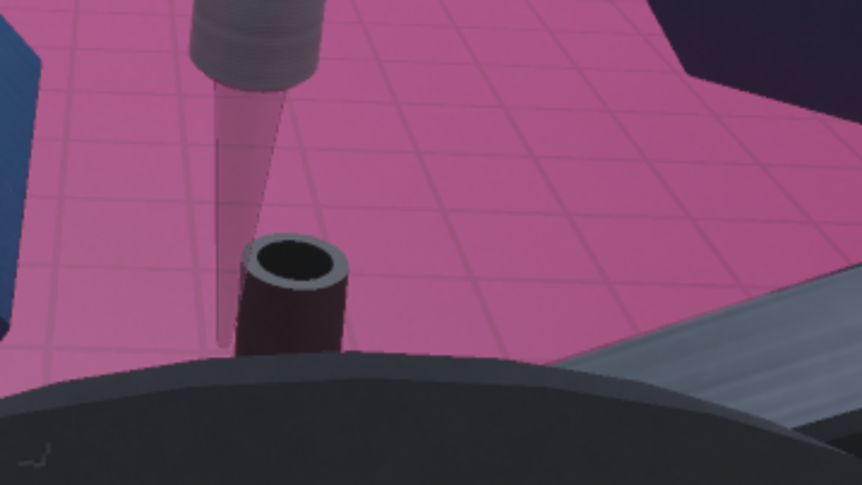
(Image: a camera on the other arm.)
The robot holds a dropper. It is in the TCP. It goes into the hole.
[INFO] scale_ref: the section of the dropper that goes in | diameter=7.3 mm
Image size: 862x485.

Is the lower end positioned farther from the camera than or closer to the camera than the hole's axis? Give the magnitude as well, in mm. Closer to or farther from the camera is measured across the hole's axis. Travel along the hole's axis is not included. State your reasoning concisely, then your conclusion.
Lower end at (223, 344), hole at (295, 260)
Gap along the axis ≈ 3.8 mm
Pushed straight in, it lands at (221, 378)
Its miss has a component of 124.6 px closer to the camera
Scale that way ≈ 5.1 px/mm
Offset = 124.6 / 5.1 = 24.4 mm
Final answer: Closer, 24.4 mm
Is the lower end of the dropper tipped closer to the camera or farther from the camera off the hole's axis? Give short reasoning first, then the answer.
If it were straight, the dropper would be seen about 57° from end-on
It's seen about 53° from end-on
Its tail end leans 57 - 53 = 4° closer to the camera, so its lower end points farther from the camera
Final answer: Farther
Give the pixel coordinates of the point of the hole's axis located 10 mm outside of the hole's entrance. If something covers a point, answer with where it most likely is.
(301, 180)
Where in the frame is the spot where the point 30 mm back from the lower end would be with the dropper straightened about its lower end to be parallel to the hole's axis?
(244, 63)
